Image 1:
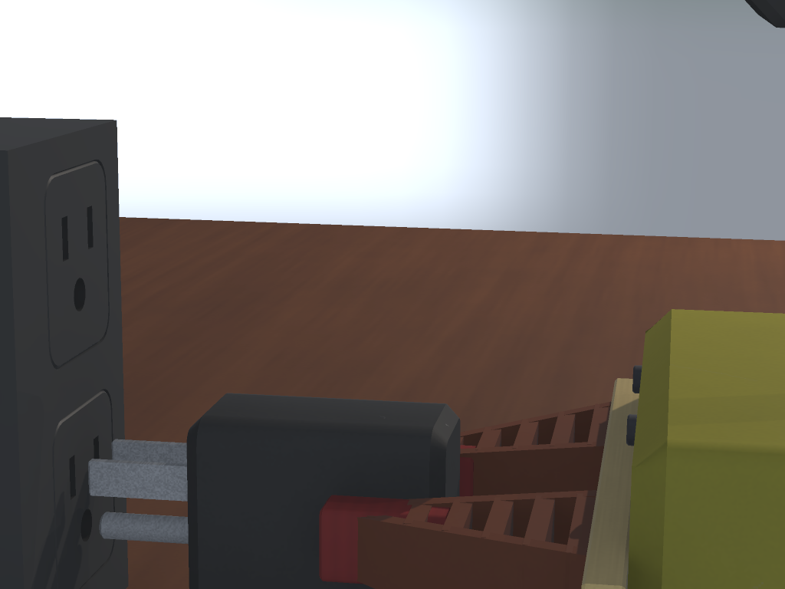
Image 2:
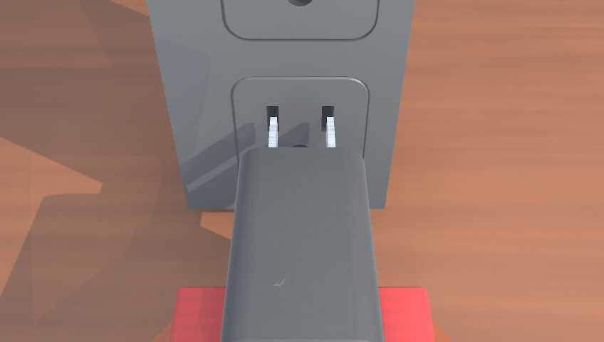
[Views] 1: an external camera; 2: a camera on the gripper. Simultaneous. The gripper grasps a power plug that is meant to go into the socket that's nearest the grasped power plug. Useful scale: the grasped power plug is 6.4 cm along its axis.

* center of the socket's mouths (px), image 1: [85, 494]
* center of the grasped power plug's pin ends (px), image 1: [101, 493]
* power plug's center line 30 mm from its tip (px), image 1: [263, 503]
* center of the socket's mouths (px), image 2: [300, 135]
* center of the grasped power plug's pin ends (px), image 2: [302, 143]
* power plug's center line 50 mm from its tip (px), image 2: [302, 334]
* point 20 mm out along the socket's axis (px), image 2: [300, 196]
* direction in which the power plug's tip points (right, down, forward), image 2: [0.00, -0.69, 0.72]
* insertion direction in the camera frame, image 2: [0.00, -0.69, 0.72]
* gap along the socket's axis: 3 mm
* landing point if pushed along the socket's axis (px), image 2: [302, 135]
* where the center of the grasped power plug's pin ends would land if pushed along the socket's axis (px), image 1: [86, 493]
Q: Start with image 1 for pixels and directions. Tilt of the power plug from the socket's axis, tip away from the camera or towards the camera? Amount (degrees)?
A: 0°
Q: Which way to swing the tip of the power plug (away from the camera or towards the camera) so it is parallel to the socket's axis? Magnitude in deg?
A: 0°
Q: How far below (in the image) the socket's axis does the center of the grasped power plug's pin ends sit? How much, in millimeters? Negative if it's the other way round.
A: 0
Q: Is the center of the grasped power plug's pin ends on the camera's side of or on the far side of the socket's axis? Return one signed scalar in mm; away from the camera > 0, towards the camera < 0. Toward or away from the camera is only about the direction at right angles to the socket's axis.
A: 0
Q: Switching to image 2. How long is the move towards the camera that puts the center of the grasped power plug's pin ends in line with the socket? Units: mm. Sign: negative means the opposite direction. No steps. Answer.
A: 0
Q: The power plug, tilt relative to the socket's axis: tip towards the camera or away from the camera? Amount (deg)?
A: 0°
